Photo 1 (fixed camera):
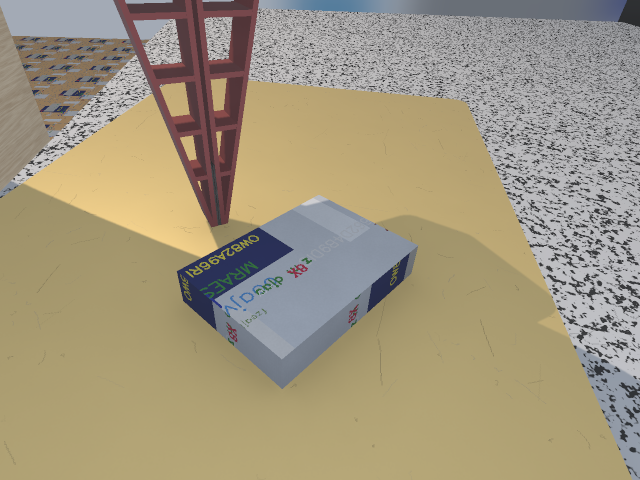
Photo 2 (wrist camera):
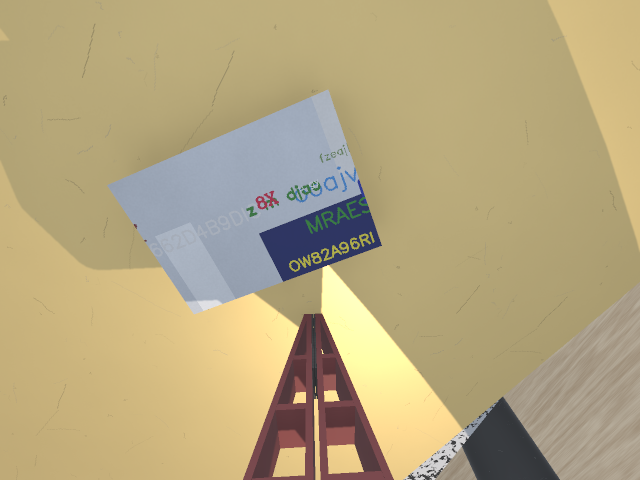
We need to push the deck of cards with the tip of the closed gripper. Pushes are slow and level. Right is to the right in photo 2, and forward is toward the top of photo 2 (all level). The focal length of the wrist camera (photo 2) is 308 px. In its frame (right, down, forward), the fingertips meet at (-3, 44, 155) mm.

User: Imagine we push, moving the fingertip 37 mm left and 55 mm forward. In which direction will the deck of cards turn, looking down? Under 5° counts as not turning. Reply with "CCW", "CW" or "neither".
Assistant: CW

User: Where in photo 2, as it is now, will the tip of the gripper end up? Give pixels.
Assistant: (226, 225)

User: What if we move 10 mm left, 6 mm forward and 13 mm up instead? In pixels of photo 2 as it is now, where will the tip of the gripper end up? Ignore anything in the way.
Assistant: (292, 335)
